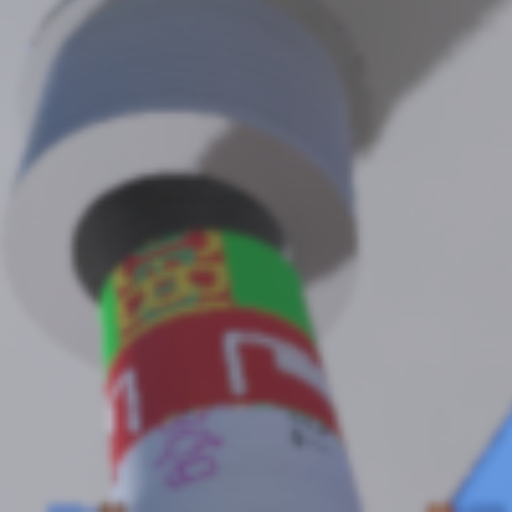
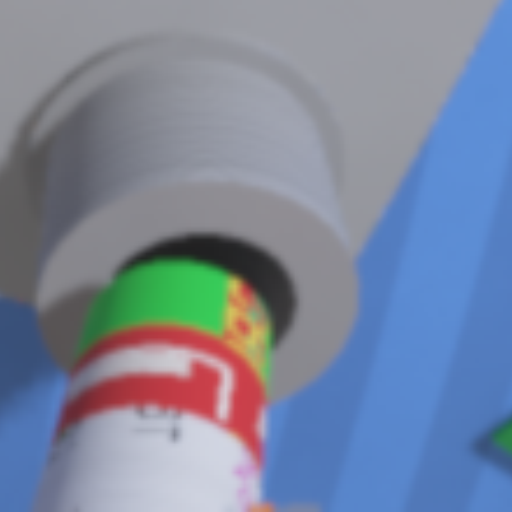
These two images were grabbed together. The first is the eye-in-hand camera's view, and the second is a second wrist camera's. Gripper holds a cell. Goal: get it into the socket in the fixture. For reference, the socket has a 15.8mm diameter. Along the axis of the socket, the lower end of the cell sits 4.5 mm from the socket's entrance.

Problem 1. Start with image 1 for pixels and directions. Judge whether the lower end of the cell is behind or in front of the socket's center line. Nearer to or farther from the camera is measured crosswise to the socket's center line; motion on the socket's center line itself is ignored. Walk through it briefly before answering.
Image 1: tip at [202, 306], socket at [179, 258]
Image 2: tip at [178, 332], socket at [198, 308]
Let g be the gap along the axis, d the offset away from image 1's camera, and s the offset to the right in image 1
s ≈ 1.9 mm
In image 1 it looks 3.4 mm out along the axis: 0.58 g + 0.81 d - 0.01 s = 3.4
In image 2 it looks 1.8 mm out along the axis: 0.61 g - 0.78 d - 0.14 s = 1.8
Solving: g = 4.6 mm, d = 0.9 mm
Final answer: behind
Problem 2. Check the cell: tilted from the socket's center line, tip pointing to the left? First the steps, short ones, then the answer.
Tip at [202, 306]
10 mm back along its center line: [217, 395]
If it were straight, that would be at [196, 392]
The difference has a component of 21.4 px to the right
At about 15.58 px/mm, that's 21.4 / 15.58 = 1.4 mm
Its rear end leans asin(1.4 / 10) = 8° that way, so its tip points to the left
Final answer: yes
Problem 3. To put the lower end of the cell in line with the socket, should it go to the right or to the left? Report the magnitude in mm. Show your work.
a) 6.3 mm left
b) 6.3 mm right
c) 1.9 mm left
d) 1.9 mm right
Tip at [202, 306], socket at [179, 258]
Gap along the axis ≈ 4.5 mm
Pushed straight in, it lands at [205, 270]
Its miss has a component of 26.9 px to the right
Scale that way ≈ 13.89 px/mm
Offset = 26.9 / 13.89 = 1.9 mm
Final answer: c
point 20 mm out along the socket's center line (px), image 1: [162, 432]
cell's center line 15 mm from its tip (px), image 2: [157, 450]
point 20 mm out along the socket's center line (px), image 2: [214, 470]
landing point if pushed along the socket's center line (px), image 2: [176, 299]
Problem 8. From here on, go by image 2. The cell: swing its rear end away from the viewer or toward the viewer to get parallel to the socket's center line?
away
